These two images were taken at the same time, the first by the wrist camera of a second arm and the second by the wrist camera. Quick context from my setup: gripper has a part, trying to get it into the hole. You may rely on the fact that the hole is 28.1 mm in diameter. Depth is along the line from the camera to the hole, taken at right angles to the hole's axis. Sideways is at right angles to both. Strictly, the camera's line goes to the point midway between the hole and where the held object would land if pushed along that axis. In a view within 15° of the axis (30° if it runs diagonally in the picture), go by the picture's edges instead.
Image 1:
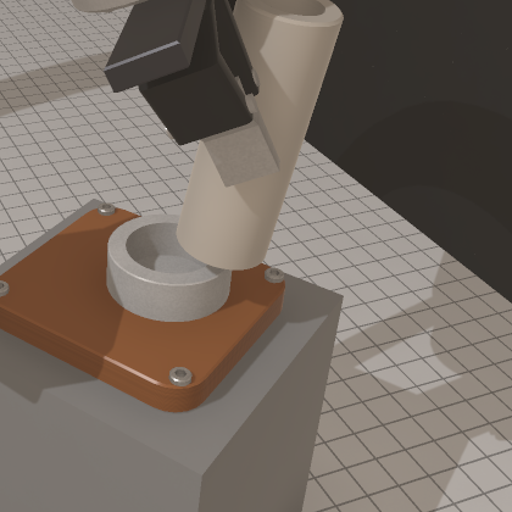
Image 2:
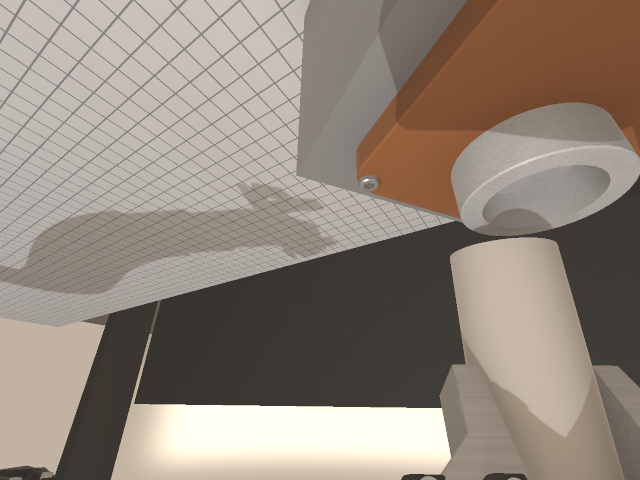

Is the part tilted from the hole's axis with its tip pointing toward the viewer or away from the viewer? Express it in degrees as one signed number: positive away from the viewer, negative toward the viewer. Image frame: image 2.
-7
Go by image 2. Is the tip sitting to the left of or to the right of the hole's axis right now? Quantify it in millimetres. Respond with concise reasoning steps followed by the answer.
Tip at (499, 253), hole at (541, 201)
Gap along the axis ≈ 8.0 mm
Pushed straight in, it lands at (492, 230)
Its miss has a component of 55.3 px to the left
Scale that way ≈ 4.13 px/mm
Offset = 55.3 / 4.13 = 13.4 mm
=> Left, 13.4 mm
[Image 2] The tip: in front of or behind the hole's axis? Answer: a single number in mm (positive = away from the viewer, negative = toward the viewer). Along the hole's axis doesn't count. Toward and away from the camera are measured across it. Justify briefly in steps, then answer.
Image 2: tip at (499, 253), hole at (541, 201)
Image 1: tip at (221, 241), hole at (170, 247)
Let g be the gap along the axis, d the offset away from image 2's camera, and s the offset to the right in image 2
s ≈ -13.4 mm
In image 2 it looks 10.9 mm out along the axis: 0.88 g + 0.47 d + 0.04 s = 10.9
In image 1 it looks 15.0 mm across the axis (right is positive): 0.85 d - 0.53 s = 15.0
Solving: g = 8.0 mm, d = 9.3 mm
=> 9.3
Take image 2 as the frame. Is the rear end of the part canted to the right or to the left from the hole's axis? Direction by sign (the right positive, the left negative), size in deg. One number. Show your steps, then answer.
Tip at (499, 253)
50 mm back along its center line: (542, 454)
If it were straight, that would be at (565, 462)
The difference has a component of 24.0 px to the left
At about 5.33 px/mm, that's 24.0 / 5.33 = 4.5 mm
Its rear end leans asin(4.5 / 50) = 5° that way, so its tip points to the right
=> -5
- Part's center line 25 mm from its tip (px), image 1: (241, 171)
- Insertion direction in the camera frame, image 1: [-0.01, 0.87, 0.48]
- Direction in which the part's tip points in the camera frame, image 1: [-0.15, 0.85, 0.51]
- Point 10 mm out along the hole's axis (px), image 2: (555, 234)
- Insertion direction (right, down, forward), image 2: [0.01, -0.87, 0.49]
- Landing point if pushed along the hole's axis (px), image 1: (218, 263)
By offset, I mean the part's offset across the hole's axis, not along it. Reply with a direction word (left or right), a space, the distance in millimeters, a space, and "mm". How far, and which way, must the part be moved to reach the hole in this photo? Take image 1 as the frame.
left 15.2 mm
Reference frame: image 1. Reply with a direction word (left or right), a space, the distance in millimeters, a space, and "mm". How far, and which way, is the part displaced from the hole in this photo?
right 15.2 mm
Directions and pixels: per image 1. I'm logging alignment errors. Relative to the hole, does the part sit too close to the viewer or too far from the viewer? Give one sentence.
It sits too close to the viewer.
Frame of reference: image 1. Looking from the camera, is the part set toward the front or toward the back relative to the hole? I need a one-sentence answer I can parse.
It is set toward the front.
